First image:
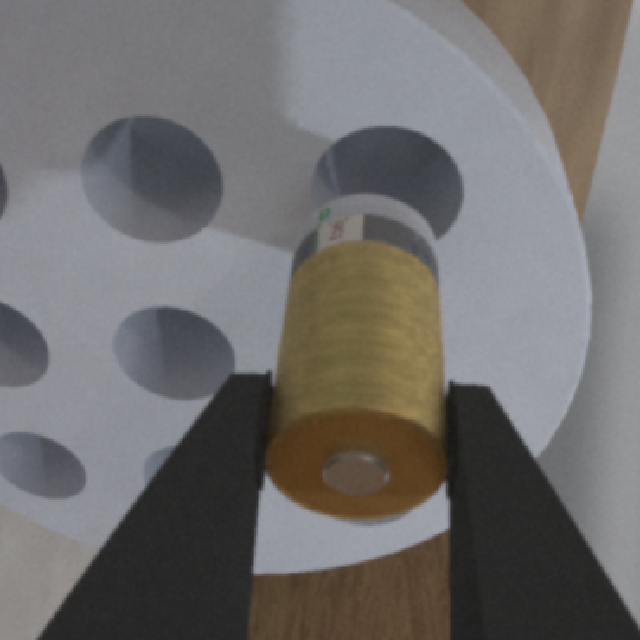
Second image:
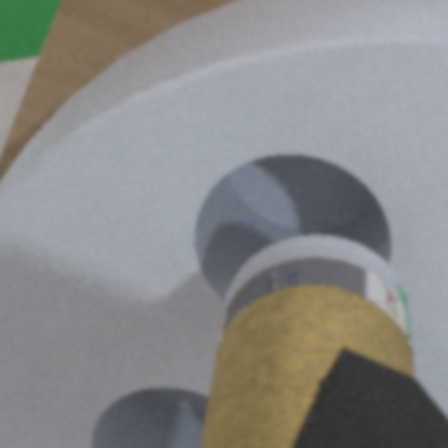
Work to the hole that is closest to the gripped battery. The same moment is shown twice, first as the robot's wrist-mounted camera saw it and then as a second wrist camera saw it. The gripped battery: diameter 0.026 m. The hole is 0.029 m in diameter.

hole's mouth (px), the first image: (386, 193)
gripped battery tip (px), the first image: (366, 251)
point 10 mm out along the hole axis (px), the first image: (384, 222)
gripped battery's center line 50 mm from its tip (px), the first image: (356, 469)
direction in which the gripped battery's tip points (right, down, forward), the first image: [-0.01, -0.74, 0.68]
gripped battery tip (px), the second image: (317, 315)
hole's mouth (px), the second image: (292, 244)
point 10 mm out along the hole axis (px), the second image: (286, 278)
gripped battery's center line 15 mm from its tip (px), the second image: (314, 376)
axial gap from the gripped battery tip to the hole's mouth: 10.6 mm
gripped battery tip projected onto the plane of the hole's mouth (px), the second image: (321, 278)
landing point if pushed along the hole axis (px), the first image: (369, 220)
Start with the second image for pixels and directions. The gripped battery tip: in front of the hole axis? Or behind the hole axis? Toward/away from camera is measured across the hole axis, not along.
behind
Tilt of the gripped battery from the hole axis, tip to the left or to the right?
left
